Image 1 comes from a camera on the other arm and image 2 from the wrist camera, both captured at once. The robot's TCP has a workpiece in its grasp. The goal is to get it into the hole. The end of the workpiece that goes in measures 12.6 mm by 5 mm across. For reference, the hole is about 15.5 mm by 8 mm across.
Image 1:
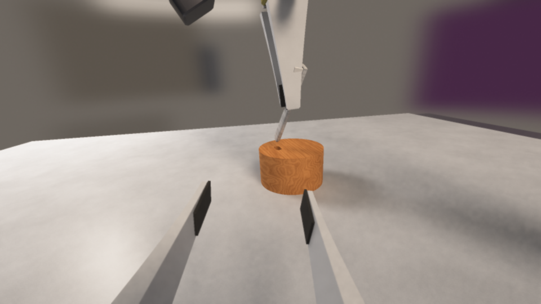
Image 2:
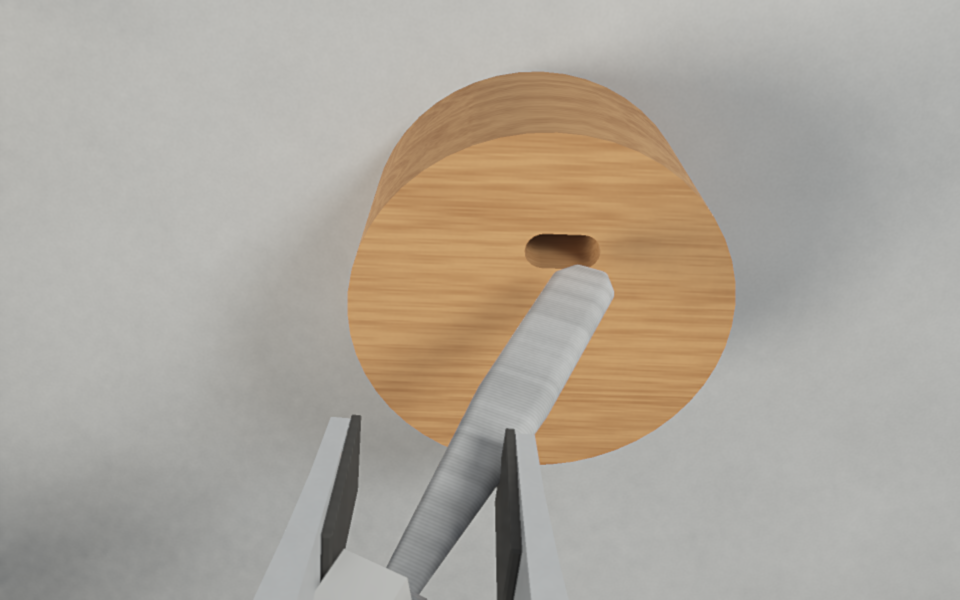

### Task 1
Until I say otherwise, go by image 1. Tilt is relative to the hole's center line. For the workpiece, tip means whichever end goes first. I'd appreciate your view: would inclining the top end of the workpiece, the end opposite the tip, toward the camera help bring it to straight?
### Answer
No

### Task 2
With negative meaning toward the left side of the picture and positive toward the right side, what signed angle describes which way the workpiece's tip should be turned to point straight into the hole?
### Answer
+18°

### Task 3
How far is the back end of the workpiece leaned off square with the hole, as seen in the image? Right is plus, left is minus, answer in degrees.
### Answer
18°

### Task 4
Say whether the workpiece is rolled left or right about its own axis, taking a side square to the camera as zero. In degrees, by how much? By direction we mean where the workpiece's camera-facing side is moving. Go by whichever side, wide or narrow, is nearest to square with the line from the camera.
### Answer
Unclear from this view: somewhere between 13 deg right and 61 deg right. A closer look or another angle would help.

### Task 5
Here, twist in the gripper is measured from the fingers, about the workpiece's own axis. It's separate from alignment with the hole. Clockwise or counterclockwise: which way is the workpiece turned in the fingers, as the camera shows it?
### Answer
counterclockwise

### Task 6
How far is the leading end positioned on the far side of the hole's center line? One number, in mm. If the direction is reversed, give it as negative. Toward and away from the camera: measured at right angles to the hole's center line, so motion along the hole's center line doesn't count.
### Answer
4.3
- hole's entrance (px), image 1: (277, 148)
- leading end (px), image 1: (276, 140)
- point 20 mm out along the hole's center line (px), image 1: (277, 133)
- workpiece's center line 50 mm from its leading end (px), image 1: (288, 106)
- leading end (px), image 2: (590, 274)
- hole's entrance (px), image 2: (562, 251)
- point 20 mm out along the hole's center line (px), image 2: (571, 301)
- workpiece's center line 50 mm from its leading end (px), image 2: (473, 465)
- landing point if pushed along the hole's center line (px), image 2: (584, 251)
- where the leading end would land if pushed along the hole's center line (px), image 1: (276, 147)

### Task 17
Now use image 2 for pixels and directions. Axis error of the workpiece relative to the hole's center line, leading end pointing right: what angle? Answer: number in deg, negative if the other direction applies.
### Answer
28

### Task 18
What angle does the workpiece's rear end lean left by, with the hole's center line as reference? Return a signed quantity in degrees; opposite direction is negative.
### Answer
28

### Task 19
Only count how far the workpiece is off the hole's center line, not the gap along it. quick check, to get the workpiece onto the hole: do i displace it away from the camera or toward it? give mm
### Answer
toward the camera, 1.1 mm

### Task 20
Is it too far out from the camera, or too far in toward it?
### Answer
Too far out from the camera, 1.1 mm.
